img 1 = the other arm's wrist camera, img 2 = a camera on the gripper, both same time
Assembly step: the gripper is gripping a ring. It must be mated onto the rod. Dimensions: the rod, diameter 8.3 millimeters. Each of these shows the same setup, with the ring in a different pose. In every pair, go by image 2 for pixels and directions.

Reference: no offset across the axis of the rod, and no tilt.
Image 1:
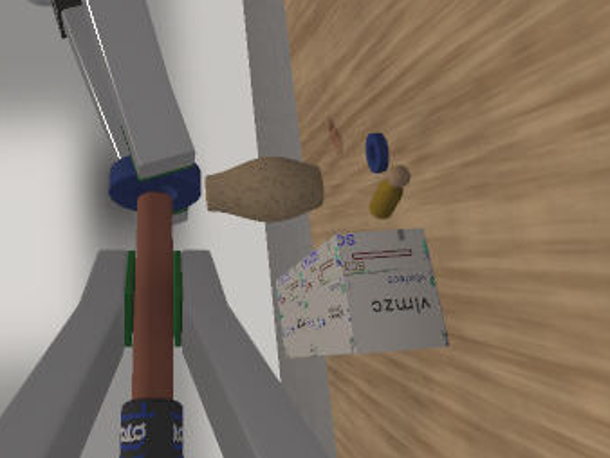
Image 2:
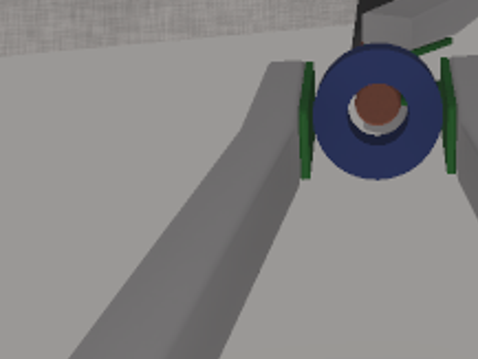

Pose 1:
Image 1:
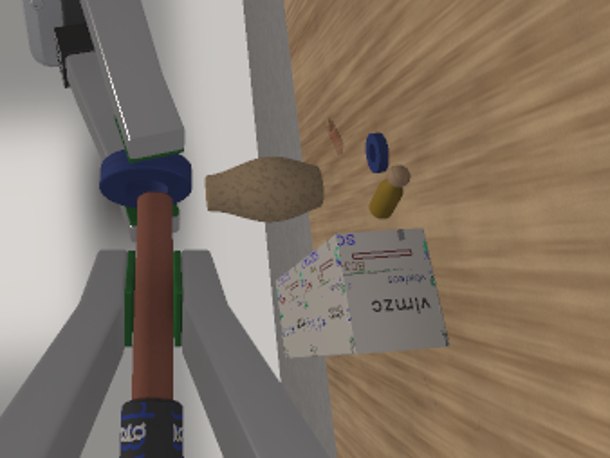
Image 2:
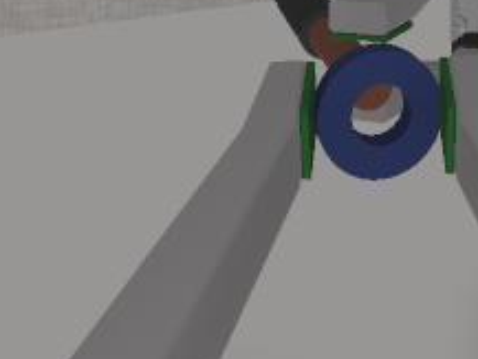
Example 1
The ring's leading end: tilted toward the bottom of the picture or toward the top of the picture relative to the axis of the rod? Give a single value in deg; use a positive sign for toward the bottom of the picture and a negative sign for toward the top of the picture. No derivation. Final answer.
0
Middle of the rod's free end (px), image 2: [370, 89]
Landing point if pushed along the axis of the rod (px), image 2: [371, 101]

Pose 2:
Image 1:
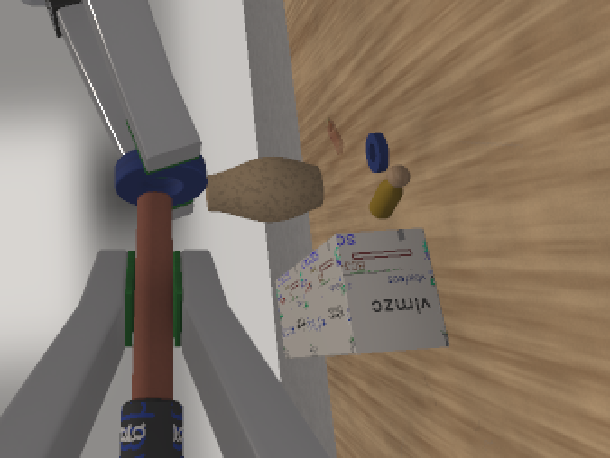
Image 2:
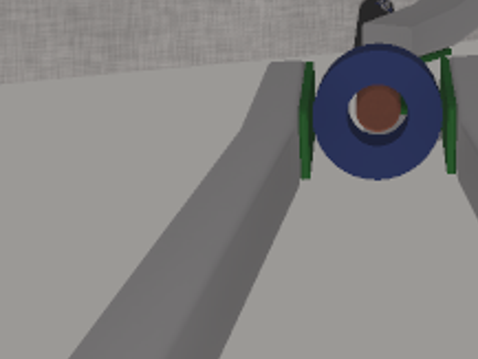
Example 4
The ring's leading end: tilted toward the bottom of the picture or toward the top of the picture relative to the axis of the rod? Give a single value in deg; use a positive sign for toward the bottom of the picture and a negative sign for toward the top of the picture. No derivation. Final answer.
-4
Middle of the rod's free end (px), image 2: [378, 109]
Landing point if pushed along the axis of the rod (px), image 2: [378, 101]

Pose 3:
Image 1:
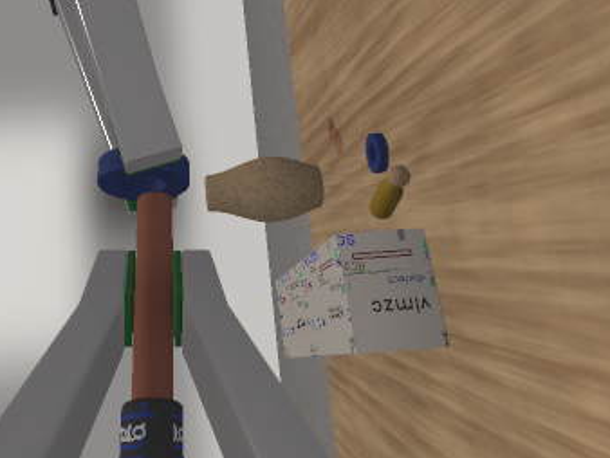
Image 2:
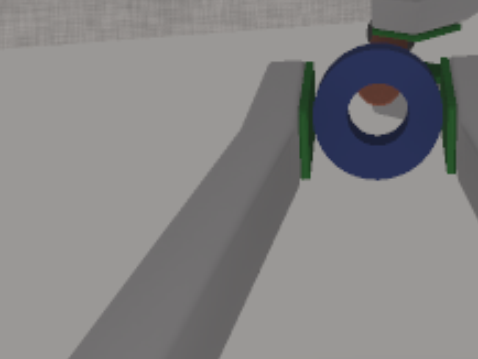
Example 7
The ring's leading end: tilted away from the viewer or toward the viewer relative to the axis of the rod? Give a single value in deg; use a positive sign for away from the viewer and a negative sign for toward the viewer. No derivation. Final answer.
1
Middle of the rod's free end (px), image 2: [378, 84]
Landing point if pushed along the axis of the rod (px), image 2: [379, 99]

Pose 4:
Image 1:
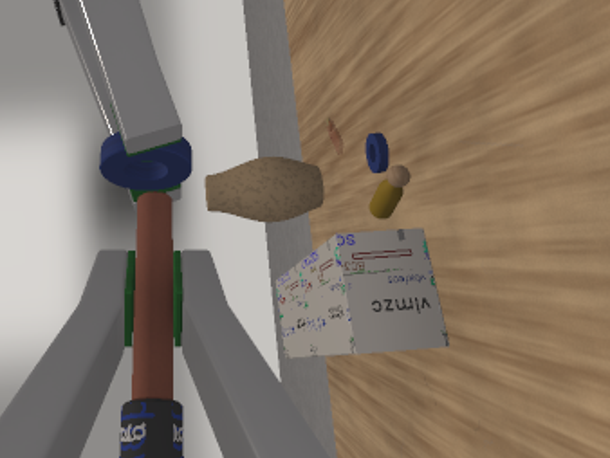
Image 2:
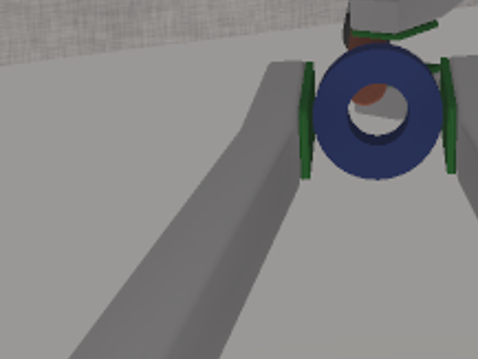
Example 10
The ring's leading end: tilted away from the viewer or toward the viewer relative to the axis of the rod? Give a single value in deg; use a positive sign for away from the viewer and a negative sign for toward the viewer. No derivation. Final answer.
0
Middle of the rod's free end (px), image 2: [364, 83]
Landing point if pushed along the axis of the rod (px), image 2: [377, 95]

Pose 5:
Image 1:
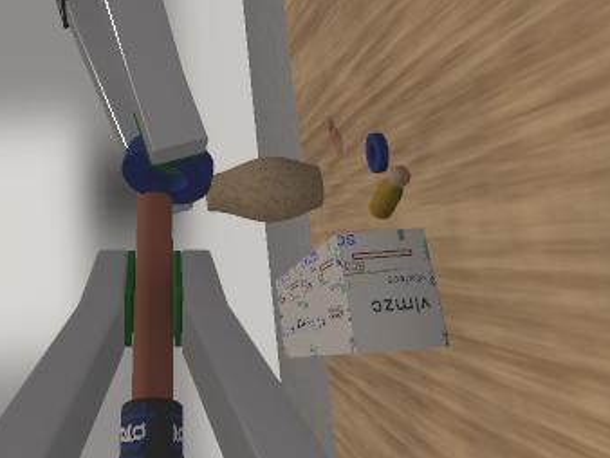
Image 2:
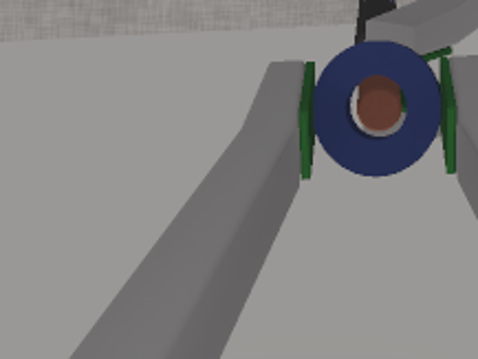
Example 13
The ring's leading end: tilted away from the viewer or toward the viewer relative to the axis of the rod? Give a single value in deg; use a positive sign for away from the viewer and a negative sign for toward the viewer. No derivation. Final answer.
13
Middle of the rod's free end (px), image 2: [379, 109]
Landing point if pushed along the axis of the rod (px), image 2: [380, 96]
